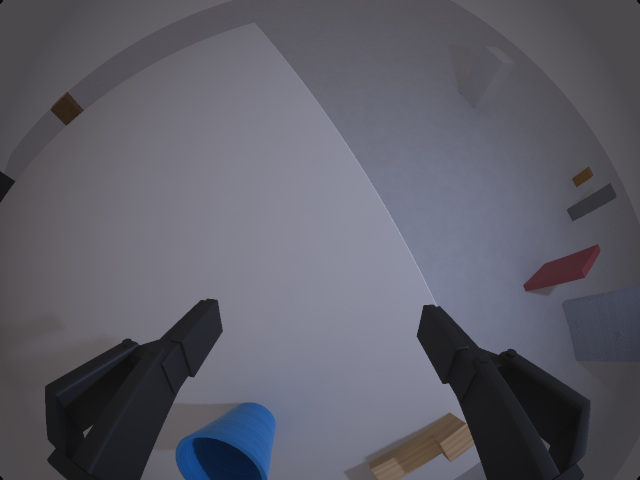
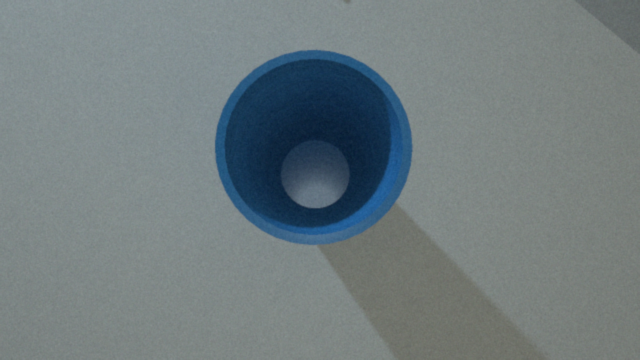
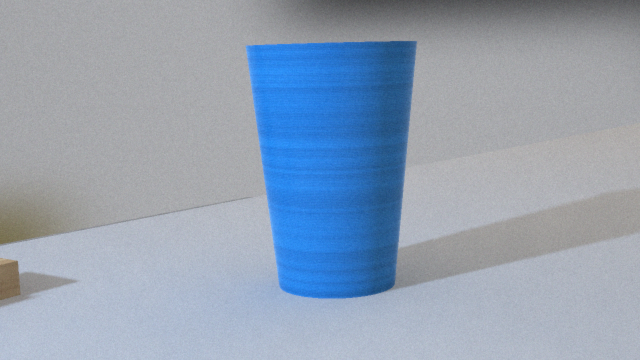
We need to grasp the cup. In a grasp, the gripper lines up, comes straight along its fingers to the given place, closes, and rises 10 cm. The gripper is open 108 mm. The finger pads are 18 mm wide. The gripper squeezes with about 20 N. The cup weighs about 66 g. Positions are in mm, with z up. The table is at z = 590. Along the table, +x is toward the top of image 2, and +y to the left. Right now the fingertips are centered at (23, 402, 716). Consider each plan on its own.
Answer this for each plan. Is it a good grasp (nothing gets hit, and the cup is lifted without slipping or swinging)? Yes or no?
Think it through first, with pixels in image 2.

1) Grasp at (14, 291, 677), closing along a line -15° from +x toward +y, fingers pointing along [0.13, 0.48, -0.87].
Open fingertips: (207, 260) and (279, 9)
Their height above the table: 87 mm
Way in: clear.
The fingers overlap it by 24 mm from their tips.
Width at the pads: 67 mm
Once gripped, the pads press on it about 25° from head-on.
Weight: about 66 g
Center of mass: (314, 164)
The pads can hold that.
Answer: Yes

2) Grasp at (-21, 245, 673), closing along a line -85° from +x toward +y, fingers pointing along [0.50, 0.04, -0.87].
Open fingertips: (225, 228) and (486, 205)
Their height above the table: 83 mm
Way in: clear.
The fingers overlap it by 21 mm from their tips.
They only catch its edge, so the first finger pushes it aside.
Answer: No

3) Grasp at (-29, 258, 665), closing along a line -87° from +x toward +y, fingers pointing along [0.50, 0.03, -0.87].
Open fingertips: (200, 241) and (449, 228)
Their height above the table: 75 mm
Way in: clear.
The fingers overlap it by 16 mm from their tips.
They meet a corner or a slope.
That's too steep for friction to hold.
Answer: No

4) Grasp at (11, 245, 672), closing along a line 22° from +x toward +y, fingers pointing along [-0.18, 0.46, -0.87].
Open fingertips: (309, 26) and (405, 260)
Their height above the table: 82 mm
Way in: clear.
The fingers overlap it by 27 mm from their tips.
Width at the pads: 63 mm
Once gripped, the pads press on it about 20° from head-on.
Weight: about 66 g
Center of mass: (314, 164)
The pads can hold that.
Answer: Yes

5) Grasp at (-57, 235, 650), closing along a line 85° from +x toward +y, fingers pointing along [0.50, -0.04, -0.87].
Open fingertips: (258, 283) and (489, 302)
Their height above the table: 60 mm
Way in: clear.
Between the pads: nothing. They close 22 mm to the side of it.
Answer: No
